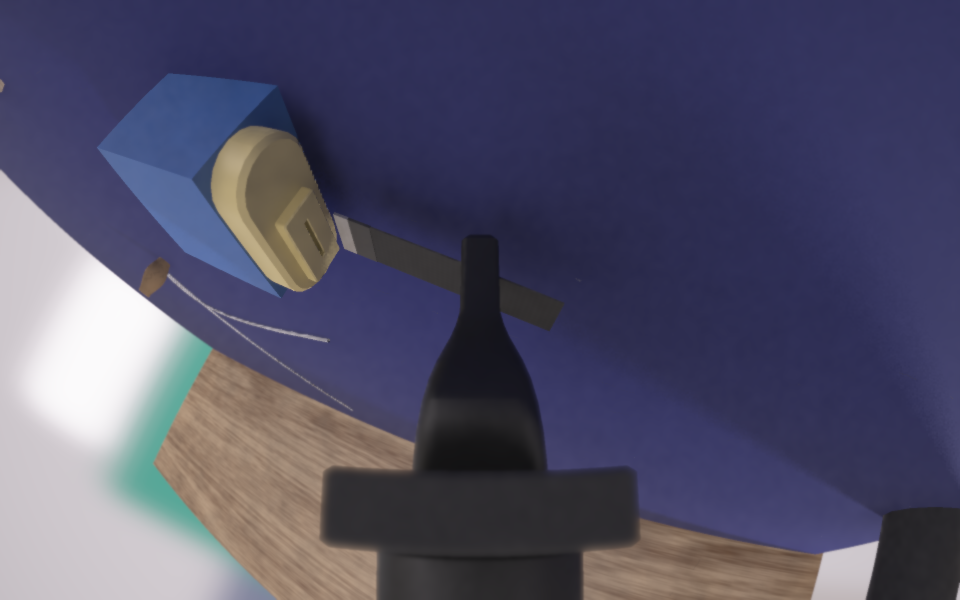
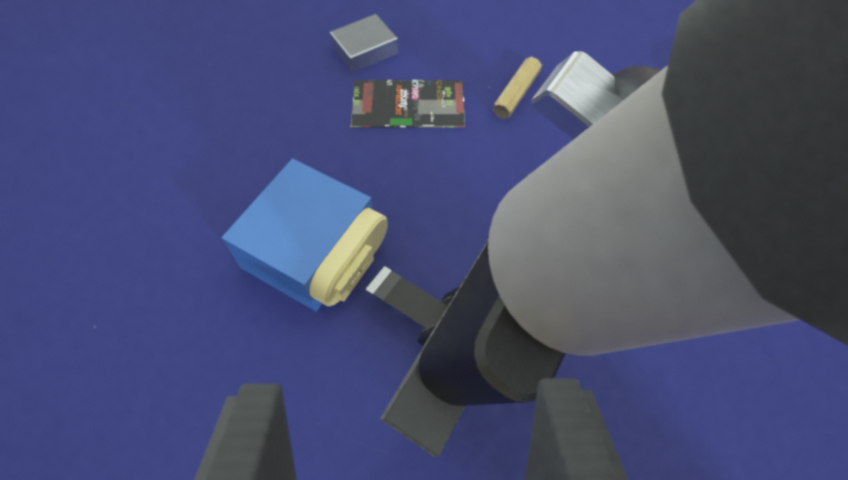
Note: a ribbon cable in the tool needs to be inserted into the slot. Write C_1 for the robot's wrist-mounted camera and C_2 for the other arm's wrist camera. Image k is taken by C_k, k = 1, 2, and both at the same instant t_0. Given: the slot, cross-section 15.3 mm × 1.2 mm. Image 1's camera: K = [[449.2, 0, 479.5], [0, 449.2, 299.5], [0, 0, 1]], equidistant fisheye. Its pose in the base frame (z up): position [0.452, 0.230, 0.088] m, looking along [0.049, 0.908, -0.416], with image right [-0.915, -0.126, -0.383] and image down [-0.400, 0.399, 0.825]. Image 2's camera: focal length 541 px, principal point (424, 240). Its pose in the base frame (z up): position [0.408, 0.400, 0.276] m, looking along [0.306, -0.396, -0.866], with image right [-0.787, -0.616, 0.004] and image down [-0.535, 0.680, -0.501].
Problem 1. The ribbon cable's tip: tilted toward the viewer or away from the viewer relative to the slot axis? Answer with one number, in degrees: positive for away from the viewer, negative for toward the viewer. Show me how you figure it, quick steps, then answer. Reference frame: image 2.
If it were straight, the ribbon cable would be seen about 73° from end-on
It's seen about 72° from end-on
Its rear end leans 73 - 72 = 1° toward the viewer, so its tip points away from the viewer
=> 1
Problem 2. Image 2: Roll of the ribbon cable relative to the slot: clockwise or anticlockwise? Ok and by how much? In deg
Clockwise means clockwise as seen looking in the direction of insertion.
clockwise, 1 deg
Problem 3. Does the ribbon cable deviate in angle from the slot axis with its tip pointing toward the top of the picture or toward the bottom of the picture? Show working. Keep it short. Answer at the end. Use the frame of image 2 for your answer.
Tip at (375, 278)
30 mm back along its center line: (427, 310)
If it were straight, that would be at (429, 307)
The difference has a component of 4.2 px toward the bottom of the picture
At about 2.17 px/mm, that's 4.2 / 2.17 = 1.9 mm
Its rear end leans asin(1.9 / 30) = 4° that way, so its tip points toward the top of the picture
=> up
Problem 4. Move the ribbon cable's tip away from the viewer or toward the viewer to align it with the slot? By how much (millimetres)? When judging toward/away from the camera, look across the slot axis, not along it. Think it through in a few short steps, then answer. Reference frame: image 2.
Image 2: tip at (375, 278), slot at (358, 274)
Image 1: tip at (339, 231), slot at (315, 239)
Let g be the gap along the axis, d the offset away from image 2's camera, and s the offset downward in image 2
s ≈ -2.5 mm
In image 2 it looks 8.1 mm out along the axis: 0.95 g + 0.32 d = 8.1
In image 1 it looks -3.9 mm across the axis (down is positive): -1.0 d + 0.08 s = -3.9
Solving: g = 7.3 mm, d = 3.7 mm
=> toward, 3.7 mm
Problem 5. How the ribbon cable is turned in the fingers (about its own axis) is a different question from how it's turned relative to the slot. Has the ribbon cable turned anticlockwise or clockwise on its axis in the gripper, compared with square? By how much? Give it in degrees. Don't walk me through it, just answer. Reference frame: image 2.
clockwise, 1 deg
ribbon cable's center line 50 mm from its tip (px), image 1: (530, 307)
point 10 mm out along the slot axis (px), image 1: (346, 250)
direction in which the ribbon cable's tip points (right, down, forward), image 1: [-0.92, -0.37, 0.11]
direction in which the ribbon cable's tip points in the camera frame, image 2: [-0.83, -0.49, 0.28]
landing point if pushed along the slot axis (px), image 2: (362, 271)
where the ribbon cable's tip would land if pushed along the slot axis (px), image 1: (316, 223)
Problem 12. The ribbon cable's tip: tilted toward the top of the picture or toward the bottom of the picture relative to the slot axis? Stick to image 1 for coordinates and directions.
up
